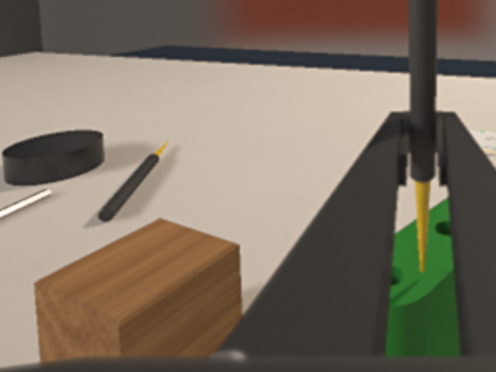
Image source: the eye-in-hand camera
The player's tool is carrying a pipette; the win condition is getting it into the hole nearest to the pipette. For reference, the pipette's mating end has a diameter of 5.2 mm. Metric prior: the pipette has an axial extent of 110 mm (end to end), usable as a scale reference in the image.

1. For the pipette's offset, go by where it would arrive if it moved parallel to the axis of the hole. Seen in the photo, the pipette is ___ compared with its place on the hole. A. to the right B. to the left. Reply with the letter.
A
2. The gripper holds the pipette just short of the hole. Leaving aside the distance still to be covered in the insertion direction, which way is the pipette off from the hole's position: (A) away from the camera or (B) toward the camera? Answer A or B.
B
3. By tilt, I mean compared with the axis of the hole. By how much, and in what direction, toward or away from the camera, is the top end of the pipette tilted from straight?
9° toward the camera
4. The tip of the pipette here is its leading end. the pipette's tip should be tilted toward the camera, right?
yes
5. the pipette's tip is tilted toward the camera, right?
no
